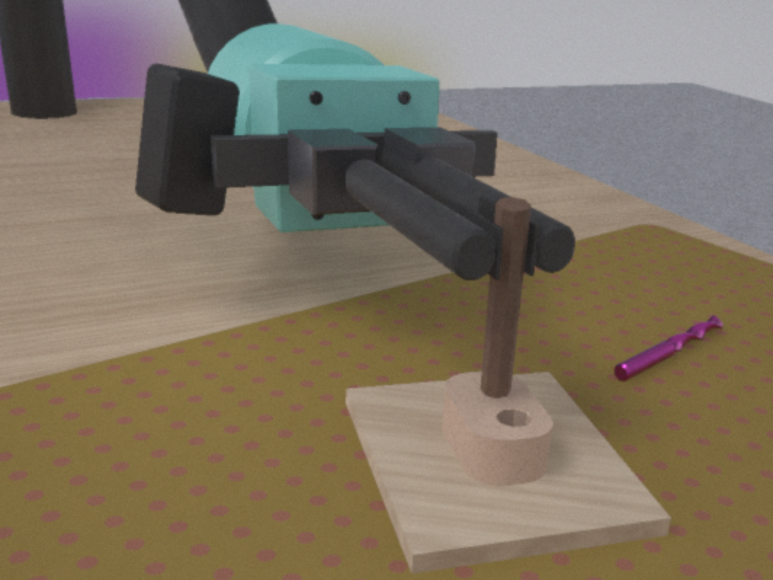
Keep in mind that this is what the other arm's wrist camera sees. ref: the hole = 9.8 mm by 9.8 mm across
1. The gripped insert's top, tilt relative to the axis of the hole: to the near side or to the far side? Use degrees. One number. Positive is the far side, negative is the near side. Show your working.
Tip at [495, 389]
50 mm back along its center line: [510, 236]
If it were straight, that would be at [511, 227]
The difference has a component of 7.4 px to the near side
At about 1.16 px/mm, that's 7.4 / 1.16 = 6.4 mm
Its top leans asin(6.4 / 50) = 7° that way, so its tip points to the far side
Answer: -7
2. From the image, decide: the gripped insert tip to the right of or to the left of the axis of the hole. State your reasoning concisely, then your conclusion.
Tip at [495, 389], hole at [513, 417]
Gap along the axis ≈ 2.1 mm
Pushed straight in, it lands at [494, 395]
Its miss has a component of 21.0 px left
Scale that way ≈ 3.42 px/mm
Offset = 21.0 / 3.42 = 6.1 mm
Answer: left
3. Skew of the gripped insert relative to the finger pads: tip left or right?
right
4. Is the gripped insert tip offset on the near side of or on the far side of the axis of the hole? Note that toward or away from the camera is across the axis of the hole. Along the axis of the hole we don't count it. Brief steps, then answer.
Tip at [495, 389], hole at [513, 417]
Gap along the axis ≈ 2.1 mm
Pushed straight in, it lands at [494, 395]
Its miss has a component of 19.8 px to the far side
Scale that way ≈ 1.65 px/mm
Offset = 19.8 / 1.65 = 12.0 mm
Answer: far side
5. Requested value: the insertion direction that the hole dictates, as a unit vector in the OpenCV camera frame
[-0.07, 0.88, 0.47]
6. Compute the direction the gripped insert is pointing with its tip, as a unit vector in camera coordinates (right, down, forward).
[-0.06, 0.81, 0.58]
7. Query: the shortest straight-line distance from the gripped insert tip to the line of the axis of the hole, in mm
13.4
